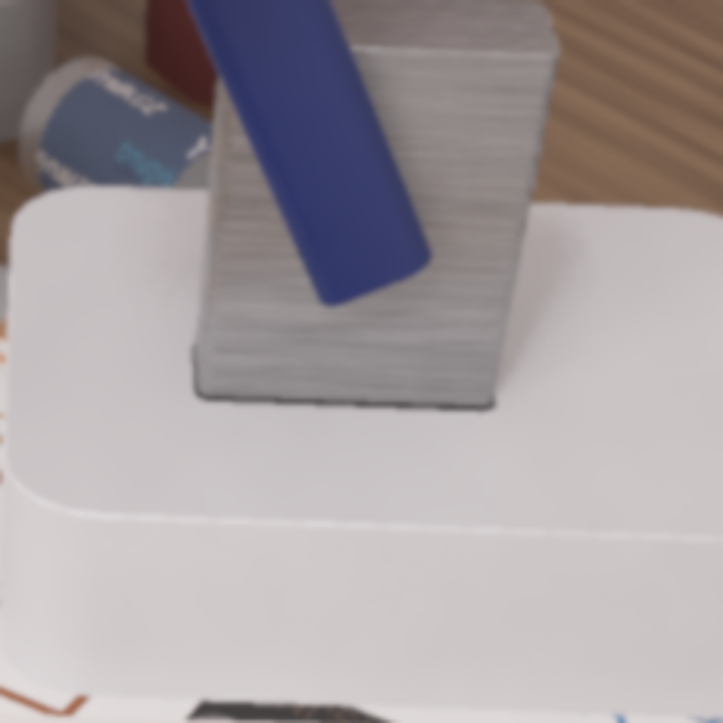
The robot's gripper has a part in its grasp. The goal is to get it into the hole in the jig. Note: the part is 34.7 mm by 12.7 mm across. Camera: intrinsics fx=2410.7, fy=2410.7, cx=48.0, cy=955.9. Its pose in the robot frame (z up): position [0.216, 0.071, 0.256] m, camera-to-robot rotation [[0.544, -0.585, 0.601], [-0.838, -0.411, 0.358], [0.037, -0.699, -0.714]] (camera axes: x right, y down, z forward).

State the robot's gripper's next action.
It's lined up and straight, so guide it straight in.
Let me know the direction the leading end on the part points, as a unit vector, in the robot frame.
[0.01, 0.00, -1.00]
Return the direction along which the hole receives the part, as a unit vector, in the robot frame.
[0.00, 0.00, -1.00]
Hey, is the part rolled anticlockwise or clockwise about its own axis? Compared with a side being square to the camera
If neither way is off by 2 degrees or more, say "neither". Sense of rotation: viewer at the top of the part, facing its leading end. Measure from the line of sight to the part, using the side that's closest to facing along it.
Anticlockwise
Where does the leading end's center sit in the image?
[341, 372]
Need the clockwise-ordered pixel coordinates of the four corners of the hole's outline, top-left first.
[191, 339], [485, 350], [498, 412], [194, 401]
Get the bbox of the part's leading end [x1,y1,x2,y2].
[193, 338, 494, 407]
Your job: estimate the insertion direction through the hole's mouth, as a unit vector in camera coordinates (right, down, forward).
[-0.04, 0.70, 0.71]
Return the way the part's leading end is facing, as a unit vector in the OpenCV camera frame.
[-0.03, 0.70, 0.72]
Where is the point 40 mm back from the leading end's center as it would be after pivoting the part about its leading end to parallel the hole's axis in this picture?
[388, 44]
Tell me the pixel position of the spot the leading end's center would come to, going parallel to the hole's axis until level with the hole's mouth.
[341, 374]
